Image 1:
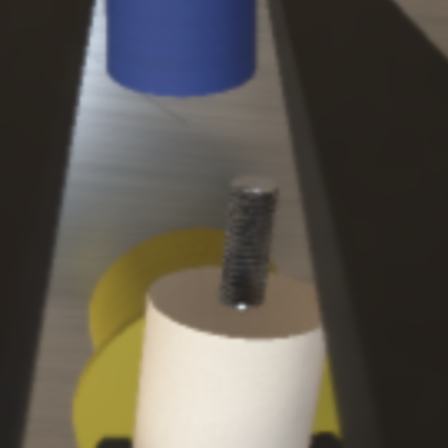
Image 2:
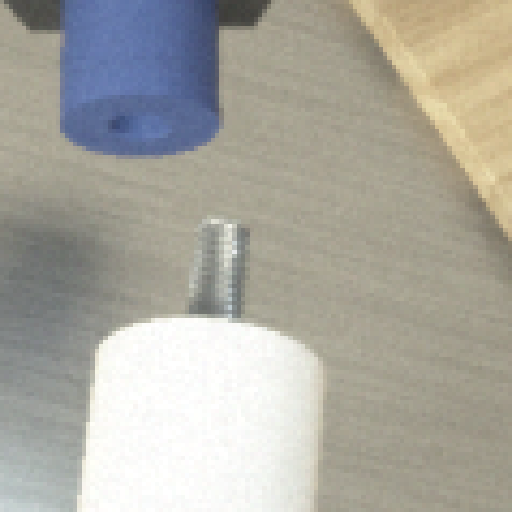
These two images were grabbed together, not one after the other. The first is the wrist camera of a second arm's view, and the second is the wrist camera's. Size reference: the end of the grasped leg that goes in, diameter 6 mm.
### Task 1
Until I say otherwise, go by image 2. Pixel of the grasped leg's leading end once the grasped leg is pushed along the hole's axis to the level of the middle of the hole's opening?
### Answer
(220, 110)

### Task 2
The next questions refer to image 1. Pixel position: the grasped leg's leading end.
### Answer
(255, 182)

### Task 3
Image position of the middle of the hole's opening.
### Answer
(181, 67)

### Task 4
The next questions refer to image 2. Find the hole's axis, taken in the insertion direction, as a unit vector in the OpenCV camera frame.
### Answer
[-0.01, -0.97, 0.24]

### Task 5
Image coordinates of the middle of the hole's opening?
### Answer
(140, 127)

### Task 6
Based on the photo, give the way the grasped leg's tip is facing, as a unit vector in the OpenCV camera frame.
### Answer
[0.09, -0.91, 0.41]

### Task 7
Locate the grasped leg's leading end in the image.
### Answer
(223, 230)

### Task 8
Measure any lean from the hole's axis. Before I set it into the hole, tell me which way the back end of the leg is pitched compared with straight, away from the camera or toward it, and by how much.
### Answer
Toward the camera by 10.9°

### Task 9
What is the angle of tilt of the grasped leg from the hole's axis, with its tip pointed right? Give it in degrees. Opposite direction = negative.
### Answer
5.9

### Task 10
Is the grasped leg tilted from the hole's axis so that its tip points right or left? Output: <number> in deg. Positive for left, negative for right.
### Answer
-5.9

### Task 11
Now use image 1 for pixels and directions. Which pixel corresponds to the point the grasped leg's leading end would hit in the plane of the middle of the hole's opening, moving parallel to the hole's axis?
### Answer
(258, 80)

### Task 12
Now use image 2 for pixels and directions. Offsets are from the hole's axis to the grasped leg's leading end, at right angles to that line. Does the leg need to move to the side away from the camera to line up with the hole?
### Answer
Yes

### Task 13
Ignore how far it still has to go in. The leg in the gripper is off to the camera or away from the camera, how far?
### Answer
To the camera, 4.4 mm.

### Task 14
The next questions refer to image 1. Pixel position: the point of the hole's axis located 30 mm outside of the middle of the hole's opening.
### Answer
(182, 272)

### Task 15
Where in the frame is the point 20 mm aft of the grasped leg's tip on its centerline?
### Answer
(237, 327)

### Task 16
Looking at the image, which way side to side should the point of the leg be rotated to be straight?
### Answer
Left
